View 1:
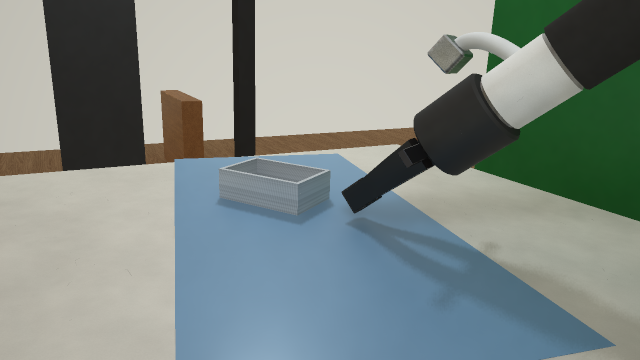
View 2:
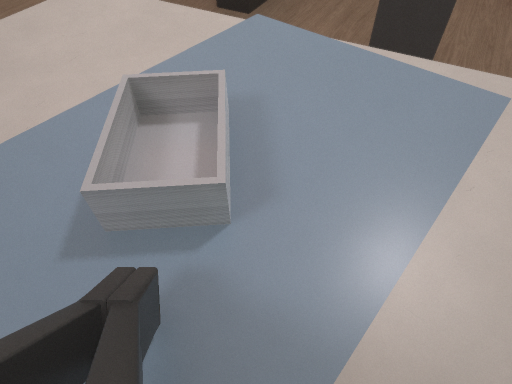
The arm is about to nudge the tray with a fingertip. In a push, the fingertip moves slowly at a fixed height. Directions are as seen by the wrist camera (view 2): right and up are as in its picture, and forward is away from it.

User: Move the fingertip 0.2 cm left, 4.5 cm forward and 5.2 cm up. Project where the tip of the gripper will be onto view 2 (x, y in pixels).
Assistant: (165, 171)

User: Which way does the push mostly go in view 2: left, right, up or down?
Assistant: up

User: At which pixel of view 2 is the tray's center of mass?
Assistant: (172, 147)

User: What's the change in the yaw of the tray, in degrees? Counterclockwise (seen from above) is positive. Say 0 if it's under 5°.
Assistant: 0
